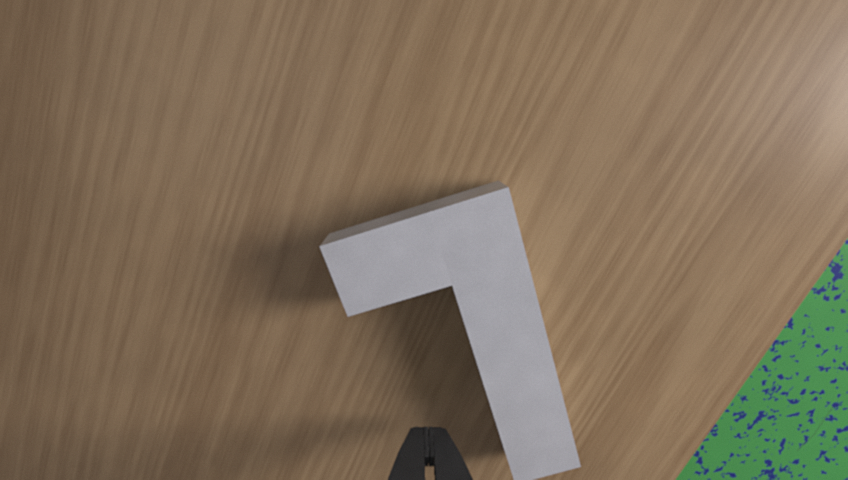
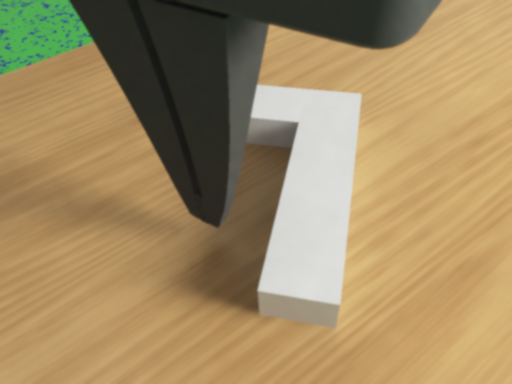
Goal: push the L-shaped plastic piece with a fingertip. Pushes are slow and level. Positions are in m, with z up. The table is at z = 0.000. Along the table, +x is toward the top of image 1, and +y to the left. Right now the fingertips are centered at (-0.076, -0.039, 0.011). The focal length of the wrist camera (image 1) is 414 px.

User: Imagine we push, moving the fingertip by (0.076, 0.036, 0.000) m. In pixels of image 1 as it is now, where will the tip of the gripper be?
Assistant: (323, 249)

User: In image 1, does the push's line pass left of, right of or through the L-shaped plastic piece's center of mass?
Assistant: Left of it

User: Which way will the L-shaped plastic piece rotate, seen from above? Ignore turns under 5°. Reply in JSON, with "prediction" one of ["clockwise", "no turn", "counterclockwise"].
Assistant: {"prediction": "clockwise"}

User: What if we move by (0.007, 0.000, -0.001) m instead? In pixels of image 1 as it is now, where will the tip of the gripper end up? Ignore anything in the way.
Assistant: (427, 415)

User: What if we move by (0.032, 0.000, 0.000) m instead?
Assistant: (428, 360)

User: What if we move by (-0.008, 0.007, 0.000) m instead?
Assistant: (411, 447)
